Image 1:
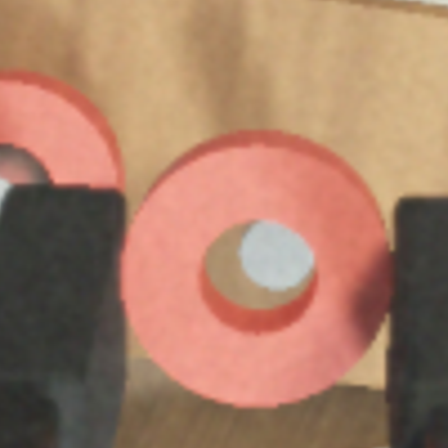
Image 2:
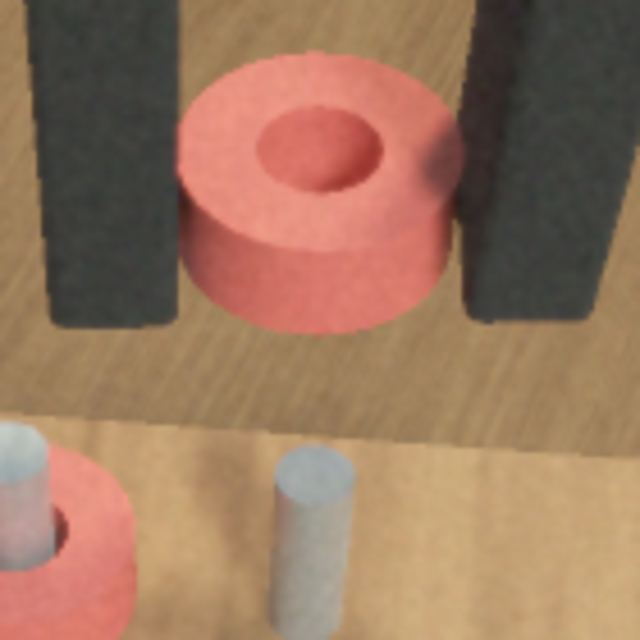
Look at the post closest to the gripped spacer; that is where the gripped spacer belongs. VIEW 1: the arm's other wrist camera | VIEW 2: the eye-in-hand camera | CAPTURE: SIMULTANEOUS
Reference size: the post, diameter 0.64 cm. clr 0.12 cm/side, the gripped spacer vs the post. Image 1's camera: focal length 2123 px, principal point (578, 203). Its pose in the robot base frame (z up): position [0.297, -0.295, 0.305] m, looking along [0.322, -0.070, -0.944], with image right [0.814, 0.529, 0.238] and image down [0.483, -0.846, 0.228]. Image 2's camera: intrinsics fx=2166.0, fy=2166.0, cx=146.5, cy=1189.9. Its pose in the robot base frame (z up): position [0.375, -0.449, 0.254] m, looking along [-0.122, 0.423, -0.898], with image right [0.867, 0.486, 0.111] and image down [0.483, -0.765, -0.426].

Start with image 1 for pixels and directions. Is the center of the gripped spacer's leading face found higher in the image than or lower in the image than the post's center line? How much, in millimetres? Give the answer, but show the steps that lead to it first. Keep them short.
Leading end at (260, 254), post at (277, 253)
Gap along the axis ≈ 18.9 mm
Pushed straight on, it lands at (266, 203)
Its miss has a component of 50.3 px up in the image
Scale that way ≈ 11.15 px/mm
Offset = 50.3 / 11.15 = 4.5 mm
So: Higher, 4.5 mm
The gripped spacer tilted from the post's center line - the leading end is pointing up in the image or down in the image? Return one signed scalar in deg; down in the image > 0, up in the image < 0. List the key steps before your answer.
Leading end at (260, 254)
10 mm back along its center line: (257, 286)
If it were straight, that would be at (257, 286)
The difference has a component of 0.0 px up in the image
At about 13.1 px/mm, that's 0.0 / 13.1 = 0.0 mm
Its rear end leans asin(0.0 / 10) = 0° that way
So: 0
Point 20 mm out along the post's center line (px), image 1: (272, 313)
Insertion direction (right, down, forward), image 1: [-0.12, -0.21, 0.97]
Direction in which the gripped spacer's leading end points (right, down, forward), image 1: [-0.12, -0.21, 0.97]
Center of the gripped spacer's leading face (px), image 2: (313, 238)
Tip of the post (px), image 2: (315, 475)
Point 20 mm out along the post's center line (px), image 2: (331, 269)
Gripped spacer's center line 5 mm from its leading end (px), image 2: (317, 179)
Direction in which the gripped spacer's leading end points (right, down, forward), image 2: [0.01, 0.44, 0.90]
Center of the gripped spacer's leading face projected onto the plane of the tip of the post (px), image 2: (299, 434)
